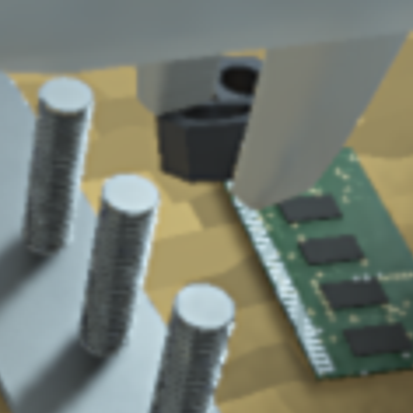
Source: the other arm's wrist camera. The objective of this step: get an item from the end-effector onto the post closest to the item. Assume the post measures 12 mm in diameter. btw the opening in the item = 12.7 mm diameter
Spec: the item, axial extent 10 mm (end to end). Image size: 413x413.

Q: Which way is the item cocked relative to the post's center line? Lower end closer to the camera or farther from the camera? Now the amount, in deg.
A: closer, 26 deg

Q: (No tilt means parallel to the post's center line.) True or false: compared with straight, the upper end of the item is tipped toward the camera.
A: False

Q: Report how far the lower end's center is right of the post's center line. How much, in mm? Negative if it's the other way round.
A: -2.2

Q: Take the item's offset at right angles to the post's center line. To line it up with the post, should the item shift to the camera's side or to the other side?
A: the other side

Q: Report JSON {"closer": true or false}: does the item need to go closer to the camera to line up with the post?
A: {"closer": false}

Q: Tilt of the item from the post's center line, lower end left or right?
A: right

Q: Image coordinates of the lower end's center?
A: (224, 168)

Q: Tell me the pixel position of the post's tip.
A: (204, 305)

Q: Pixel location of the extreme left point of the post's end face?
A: (174, 298)

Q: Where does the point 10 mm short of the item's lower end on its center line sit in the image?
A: (219, 112)

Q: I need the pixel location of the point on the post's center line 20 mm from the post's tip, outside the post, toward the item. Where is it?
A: (222, 232)

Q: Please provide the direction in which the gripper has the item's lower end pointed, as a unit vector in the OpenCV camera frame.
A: [0.14, 0.97, 0.22]

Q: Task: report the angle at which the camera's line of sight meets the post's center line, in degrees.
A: 44 deg

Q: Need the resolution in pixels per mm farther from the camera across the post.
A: 3.8

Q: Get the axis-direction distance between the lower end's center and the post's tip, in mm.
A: 37.7 mm

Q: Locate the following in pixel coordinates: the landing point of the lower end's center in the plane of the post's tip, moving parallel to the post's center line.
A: (190, 312)

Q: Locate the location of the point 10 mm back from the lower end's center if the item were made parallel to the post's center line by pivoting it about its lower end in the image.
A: (234, 125)
